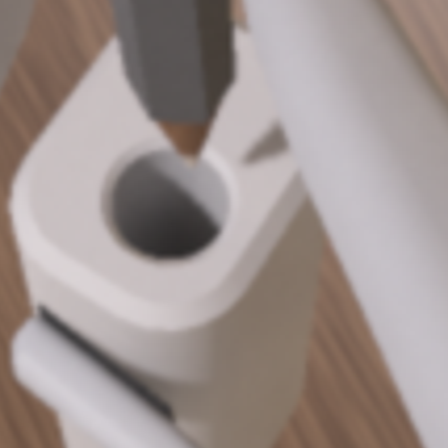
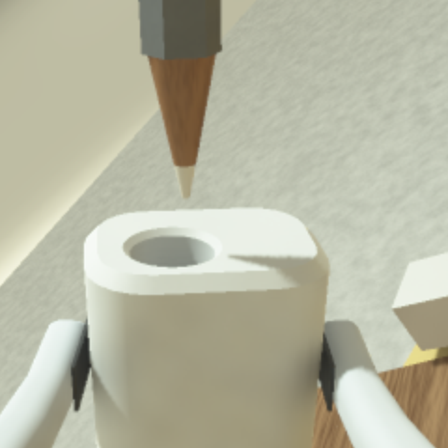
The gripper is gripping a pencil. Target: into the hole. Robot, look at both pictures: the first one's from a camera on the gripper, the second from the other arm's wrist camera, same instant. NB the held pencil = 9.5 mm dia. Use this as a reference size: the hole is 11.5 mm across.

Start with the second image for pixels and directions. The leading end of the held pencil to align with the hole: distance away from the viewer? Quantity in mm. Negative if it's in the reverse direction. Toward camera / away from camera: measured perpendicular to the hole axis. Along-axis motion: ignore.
+1.3

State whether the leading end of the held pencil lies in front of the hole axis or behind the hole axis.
In front

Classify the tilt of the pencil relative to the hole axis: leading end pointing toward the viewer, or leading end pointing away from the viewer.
Toward

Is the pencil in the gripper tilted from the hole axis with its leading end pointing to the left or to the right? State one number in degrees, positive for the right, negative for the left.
+2

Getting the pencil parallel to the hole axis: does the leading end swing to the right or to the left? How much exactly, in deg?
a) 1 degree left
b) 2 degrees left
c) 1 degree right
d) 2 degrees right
b

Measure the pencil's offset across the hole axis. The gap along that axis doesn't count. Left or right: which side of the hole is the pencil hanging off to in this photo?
right

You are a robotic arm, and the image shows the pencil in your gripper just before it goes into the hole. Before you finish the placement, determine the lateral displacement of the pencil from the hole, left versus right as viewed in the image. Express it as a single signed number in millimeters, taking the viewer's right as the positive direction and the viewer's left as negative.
+1.8 mm
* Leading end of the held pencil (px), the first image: [191, 162]
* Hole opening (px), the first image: [169, 199]
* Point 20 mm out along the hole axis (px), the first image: [165, 109]
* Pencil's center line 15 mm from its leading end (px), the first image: [182, 91]
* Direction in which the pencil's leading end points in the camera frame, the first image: [0.09, 0.52, 0.85]
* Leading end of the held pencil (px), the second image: [185, 197]
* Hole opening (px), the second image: [172, 246]
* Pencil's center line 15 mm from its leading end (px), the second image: [182, 75]
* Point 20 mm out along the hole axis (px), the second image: [171, 93]
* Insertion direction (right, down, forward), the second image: [-0.01, 0.86, 0.52]
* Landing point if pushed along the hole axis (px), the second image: [185, 250]
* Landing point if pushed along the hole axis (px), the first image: [192, 193]
